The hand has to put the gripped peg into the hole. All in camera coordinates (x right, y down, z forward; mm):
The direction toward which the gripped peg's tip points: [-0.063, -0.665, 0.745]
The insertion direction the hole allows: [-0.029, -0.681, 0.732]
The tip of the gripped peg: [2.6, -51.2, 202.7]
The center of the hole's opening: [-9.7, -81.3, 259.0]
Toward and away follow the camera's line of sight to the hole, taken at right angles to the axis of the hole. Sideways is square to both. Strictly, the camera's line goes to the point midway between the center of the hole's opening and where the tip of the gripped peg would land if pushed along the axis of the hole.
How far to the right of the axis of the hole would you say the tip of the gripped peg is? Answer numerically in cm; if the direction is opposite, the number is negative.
1.09
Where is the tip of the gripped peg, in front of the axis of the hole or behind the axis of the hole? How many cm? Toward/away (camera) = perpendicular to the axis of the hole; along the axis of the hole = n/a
In front, 1.60 cm
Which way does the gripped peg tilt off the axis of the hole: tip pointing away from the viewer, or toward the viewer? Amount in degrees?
Away, 1°
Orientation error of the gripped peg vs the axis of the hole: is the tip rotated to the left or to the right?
Left
